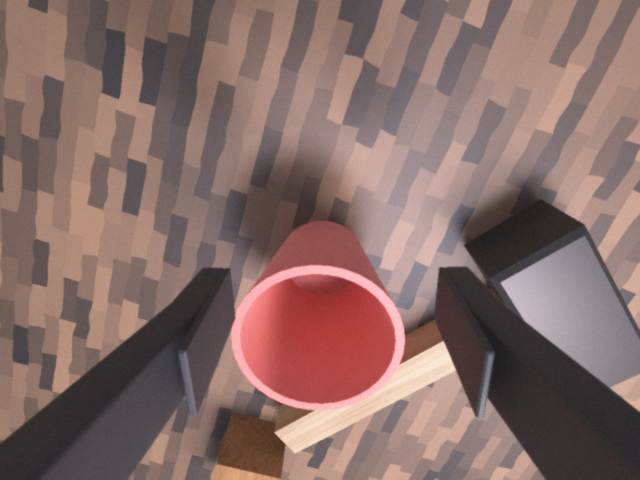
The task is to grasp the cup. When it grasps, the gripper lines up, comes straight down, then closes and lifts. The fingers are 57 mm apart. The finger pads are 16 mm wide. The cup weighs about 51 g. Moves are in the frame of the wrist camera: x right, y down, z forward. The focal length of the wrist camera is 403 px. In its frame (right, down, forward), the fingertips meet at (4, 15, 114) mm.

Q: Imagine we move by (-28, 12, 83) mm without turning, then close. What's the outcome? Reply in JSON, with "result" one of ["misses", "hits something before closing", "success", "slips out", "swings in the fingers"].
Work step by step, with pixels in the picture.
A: Open fingertips: (213, 295) and (330, 295)
Their height above the table: 43 mm
Way in: clear.
The fingers overlap it by 37 mm from their tips.
Width at the pads: 7 mm
Once gripped, the pads press on it about 10° from head-on.
Weight: about 51 g
Center of mass: (320, 291), 30 mm horizontally from the middle of where it's gripped
The pads can hold that.
Answer: {"result": "success"}

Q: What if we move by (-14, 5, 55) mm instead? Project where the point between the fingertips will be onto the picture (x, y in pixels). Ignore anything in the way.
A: (295, 286)

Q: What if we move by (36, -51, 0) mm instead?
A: (462, 110)

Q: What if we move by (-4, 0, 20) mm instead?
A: (320, 285)

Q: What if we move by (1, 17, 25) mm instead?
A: (334, 333)
